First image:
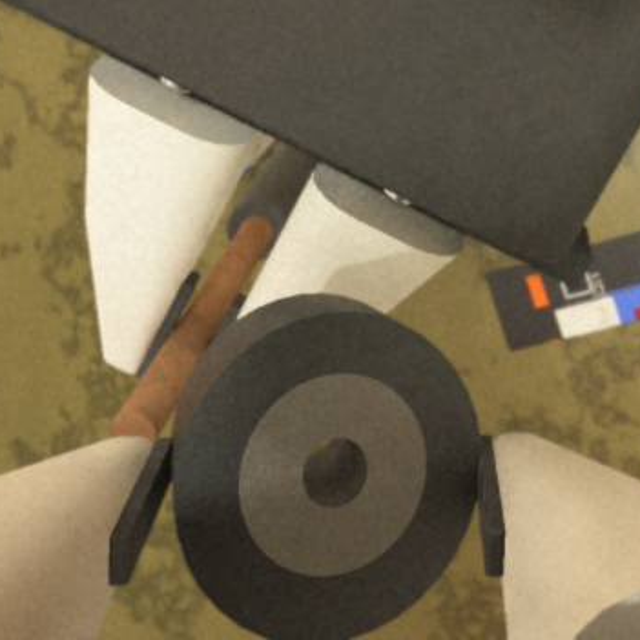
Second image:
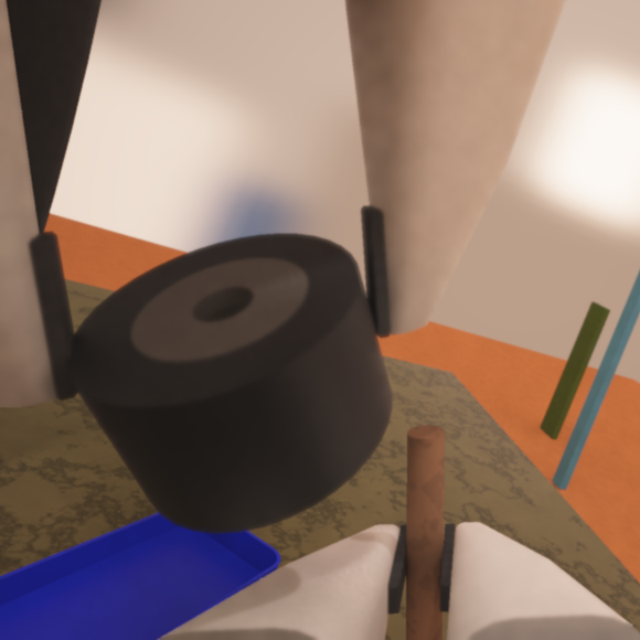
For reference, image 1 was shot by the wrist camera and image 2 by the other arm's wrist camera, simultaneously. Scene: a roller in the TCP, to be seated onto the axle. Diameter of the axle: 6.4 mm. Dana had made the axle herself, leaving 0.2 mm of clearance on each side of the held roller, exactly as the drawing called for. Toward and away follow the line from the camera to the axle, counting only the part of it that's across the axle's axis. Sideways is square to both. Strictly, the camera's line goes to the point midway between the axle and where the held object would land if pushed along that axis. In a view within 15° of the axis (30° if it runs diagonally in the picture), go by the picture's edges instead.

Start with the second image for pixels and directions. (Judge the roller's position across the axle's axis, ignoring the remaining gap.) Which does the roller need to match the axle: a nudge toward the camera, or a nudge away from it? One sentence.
It needs a nudge away from the camera.
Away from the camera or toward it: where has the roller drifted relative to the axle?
Toward it
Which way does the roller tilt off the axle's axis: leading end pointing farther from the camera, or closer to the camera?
Farther
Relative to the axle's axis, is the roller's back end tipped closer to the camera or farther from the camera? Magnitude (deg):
Closer, 26°
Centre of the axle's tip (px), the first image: [132, 434]
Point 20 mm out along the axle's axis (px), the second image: [427, 317]
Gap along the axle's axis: 8.0 mm
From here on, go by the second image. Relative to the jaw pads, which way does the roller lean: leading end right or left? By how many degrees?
Right, 13°
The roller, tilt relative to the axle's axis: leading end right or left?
Right
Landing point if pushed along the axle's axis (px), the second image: [276, 482]
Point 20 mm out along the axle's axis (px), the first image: [67, 542]
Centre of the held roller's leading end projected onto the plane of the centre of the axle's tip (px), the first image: [319, 389]
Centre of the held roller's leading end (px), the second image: [276, 426]
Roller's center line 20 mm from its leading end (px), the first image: [332, 468]
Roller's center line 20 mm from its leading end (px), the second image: [228, 315]
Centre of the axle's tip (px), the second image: [426, 431]
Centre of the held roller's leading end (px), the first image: [306, 426]
